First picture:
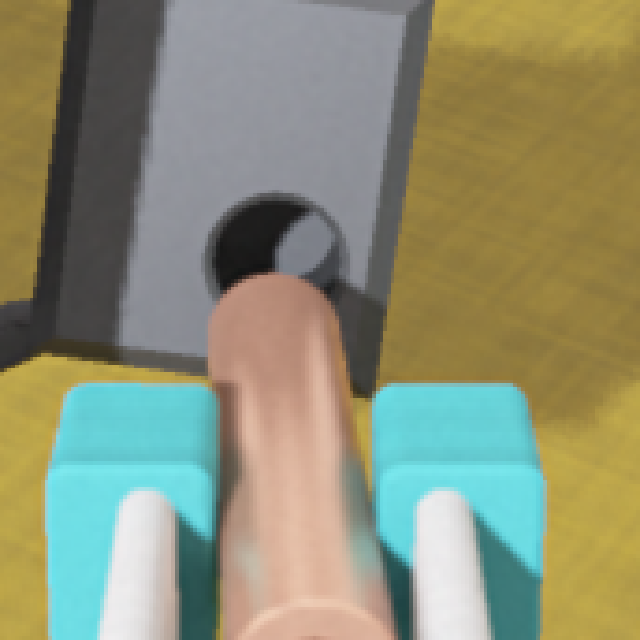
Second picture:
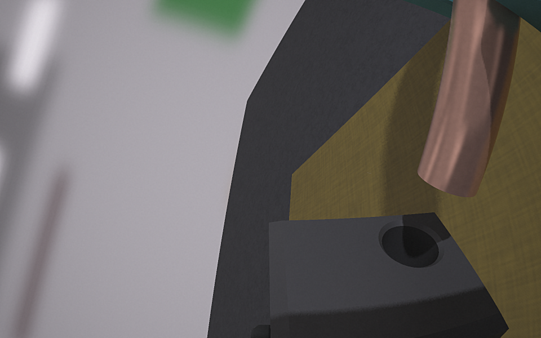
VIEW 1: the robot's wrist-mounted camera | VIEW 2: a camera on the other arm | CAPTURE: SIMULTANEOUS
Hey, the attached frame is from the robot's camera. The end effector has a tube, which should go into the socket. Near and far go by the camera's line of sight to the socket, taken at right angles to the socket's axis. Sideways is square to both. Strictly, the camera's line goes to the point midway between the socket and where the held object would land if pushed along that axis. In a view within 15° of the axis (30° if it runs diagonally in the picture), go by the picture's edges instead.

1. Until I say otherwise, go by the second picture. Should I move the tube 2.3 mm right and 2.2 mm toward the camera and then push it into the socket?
No. That move goes the wrong way. Tilt the tube's rear end 3 degrees left and 7 degrees toward the camera, pivoting on its tip. Shift the tube 2.3 mm left and 2.2 mm toward the camera. Then guide it straight in.
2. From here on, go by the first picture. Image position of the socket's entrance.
[276, 264]
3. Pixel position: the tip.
[273, 335]
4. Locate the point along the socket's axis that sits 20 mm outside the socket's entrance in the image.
[274, 322]
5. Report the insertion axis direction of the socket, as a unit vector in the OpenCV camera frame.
[0.02, -0.23, 0.97]
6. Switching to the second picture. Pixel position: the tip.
[447, 180]
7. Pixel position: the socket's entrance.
[412, 241]
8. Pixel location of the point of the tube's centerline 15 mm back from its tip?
[475, 83]
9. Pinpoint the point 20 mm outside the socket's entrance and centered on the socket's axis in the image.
[445, 128]
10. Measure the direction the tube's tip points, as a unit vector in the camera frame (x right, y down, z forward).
[-0.11, 0.90, 0.41]
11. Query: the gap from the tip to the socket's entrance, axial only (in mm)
11.7
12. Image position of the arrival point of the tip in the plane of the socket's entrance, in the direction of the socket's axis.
[426, 239]
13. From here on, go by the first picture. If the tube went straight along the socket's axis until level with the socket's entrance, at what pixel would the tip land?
[274, 301]
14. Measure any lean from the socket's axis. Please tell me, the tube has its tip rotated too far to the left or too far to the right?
Too far to the left.
